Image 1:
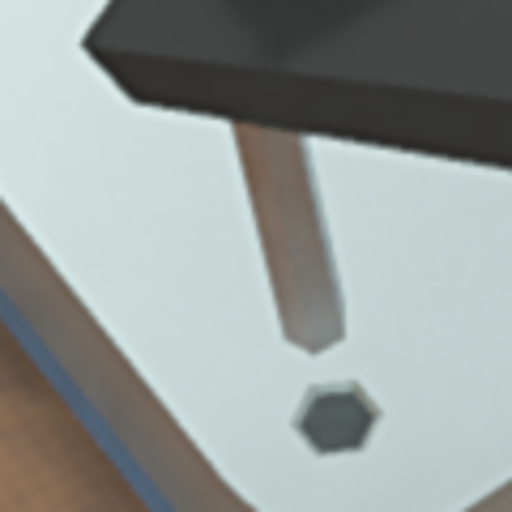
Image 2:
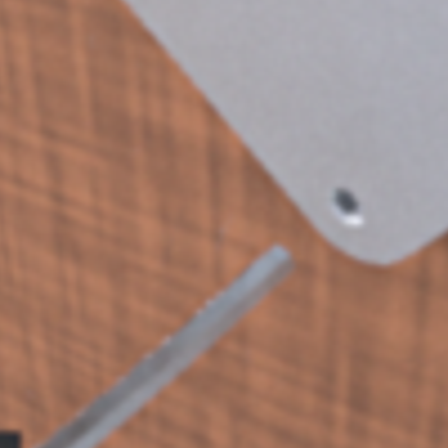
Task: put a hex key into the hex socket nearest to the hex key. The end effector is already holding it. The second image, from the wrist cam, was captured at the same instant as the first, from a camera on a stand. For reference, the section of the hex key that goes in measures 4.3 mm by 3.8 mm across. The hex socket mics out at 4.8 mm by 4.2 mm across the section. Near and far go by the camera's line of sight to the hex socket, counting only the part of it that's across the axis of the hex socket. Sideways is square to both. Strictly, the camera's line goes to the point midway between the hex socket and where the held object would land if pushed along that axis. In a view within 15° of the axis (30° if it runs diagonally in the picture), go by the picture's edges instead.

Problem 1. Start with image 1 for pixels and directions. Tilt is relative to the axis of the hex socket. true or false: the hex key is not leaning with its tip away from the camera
false
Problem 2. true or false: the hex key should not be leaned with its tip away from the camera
true
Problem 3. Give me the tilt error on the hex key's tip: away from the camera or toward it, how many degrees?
Away from the camera, 3°
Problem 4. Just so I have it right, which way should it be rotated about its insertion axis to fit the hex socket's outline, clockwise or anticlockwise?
Clockwise
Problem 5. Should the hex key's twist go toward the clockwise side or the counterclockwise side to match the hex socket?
clockwise
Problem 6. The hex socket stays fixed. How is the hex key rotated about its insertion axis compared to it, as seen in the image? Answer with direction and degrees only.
counterclockwise 24 degrees
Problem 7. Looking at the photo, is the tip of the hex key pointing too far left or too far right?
It's pointing too far right.
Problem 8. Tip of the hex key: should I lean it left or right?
Left.
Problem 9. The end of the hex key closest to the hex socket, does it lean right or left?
It leans right.
